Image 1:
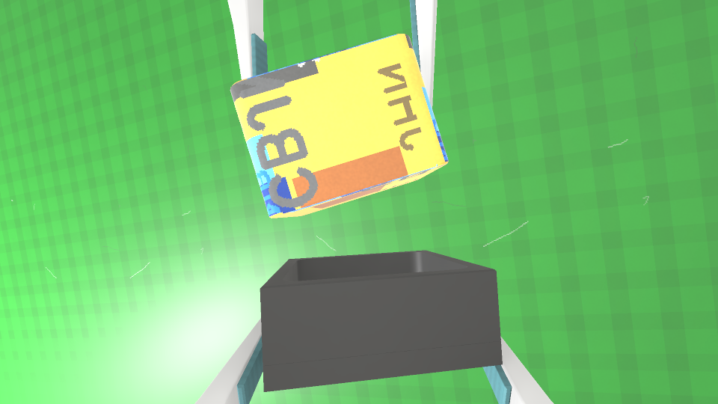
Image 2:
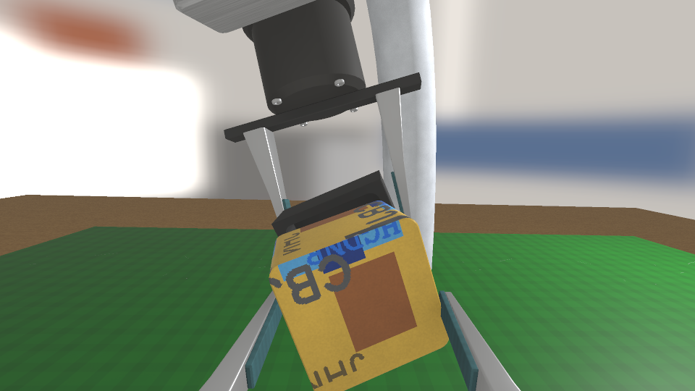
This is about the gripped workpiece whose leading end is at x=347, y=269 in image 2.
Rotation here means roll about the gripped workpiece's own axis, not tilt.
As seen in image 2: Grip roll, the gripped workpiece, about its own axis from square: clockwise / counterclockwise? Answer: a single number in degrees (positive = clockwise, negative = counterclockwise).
-18

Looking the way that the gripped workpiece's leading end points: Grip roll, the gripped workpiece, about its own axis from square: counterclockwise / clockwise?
counterclockwise

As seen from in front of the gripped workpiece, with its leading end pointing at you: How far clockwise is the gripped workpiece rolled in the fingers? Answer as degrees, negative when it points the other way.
18
